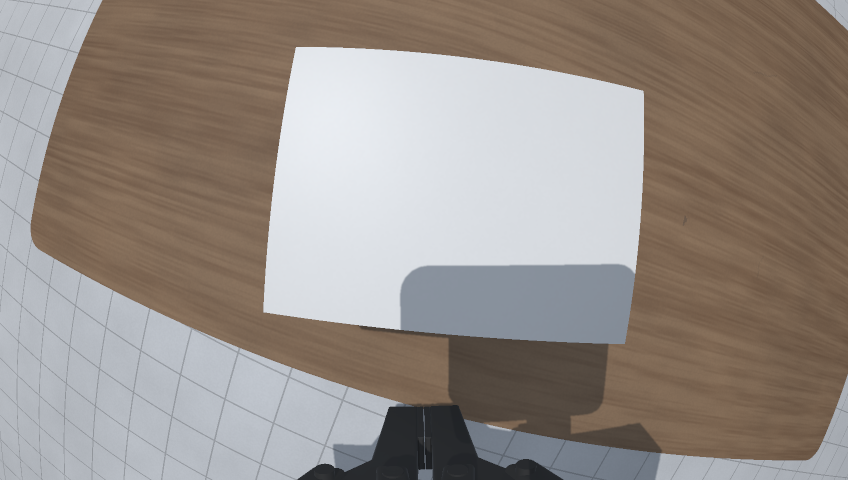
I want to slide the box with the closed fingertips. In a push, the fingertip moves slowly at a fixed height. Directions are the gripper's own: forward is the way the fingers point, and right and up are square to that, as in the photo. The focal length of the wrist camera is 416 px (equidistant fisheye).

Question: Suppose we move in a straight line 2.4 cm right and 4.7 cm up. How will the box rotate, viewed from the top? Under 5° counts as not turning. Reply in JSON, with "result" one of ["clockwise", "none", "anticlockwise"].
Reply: {"result": "anticlockwise"}

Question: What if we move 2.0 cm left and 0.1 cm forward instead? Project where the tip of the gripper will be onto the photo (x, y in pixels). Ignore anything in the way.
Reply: [360, 420]

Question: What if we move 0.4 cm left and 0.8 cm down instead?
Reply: [412, 441]
